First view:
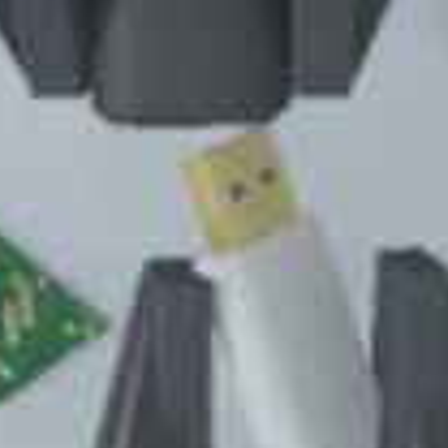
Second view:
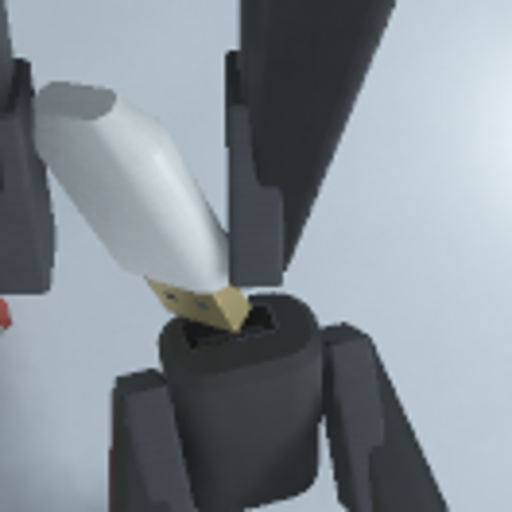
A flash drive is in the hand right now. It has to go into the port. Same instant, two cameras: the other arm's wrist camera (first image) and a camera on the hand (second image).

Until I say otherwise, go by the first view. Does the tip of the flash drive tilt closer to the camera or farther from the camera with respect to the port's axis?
farther
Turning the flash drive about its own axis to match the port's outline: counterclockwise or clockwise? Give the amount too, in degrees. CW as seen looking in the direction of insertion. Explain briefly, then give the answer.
Across its tip, its midline runs from [188, 156] to [258, 125]
Matched to the port, that would run from [176, 156] to [272, 124]
So it's rolled about 47° clockwise
=> 47° counterclockwise
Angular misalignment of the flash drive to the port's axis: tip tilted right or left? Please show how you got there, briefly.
Tip at [224, 140]
30 mm back along its center line: [304, 373]
If it were straight, that would be at [227, 380]
The difference has a component of 76.8 px right
At about 8.16 px/mm, that's 76.8 / 8.16 = 9.4 mm
Its tail end leans asin(9.4 / 30) = 18° that way, so its tip points left
=> left
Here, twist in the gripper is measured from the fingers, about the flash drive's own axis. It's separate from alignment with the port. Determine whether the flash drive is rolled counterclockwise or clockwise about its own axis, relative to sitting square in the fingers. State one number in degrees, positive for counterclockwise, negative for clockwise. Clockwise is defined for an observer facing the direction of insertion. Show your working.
Across its tip, its midline runs from [188, 156] to [258, 125]
Square in the fingers, that would run from [176, 157] to [271, 123]
So it's rolled about 31° clockwise
=> -31
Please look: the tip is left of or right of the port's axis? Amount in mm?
2.5 mm right
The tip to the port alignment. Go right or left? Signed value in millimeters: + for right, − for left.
-2.5
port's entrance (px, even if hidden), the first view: [202, 117]
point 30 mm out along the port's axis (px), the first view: [206, 361]
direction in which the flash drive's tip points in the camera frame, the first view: [-0.32, -0.94, -0.15]
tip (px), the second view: [208, 309]
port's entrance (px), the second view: [228, 326]
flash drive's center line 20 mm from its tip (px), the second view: [154, 225]
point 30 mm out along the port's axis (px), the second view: [218, 162]
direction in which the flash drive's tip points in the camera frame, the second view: [0.33, 0.49, 0.81]
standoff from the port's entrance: 3.0 mm
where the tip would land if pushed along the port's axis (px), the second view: [209, 324]
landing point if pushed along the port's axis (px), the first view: [224, 115]
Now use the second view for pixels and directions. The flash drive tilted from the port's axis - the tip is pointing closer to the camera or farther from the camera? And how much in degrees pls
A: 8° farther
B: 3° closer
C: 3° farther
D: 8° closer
A
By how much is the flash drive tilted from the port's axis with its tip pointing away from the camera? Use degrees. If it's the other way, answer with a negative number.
8
